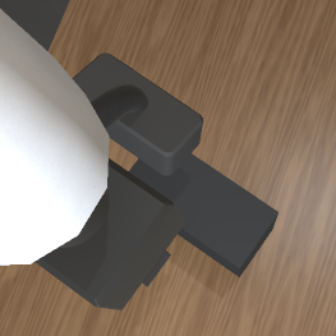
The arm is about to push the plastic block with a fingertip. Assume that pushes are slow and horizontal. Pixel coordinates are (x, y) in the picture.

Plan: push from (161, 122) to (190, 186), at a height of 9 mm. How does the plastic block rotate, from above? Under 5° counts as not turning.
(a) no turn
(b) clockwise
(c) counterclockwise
c
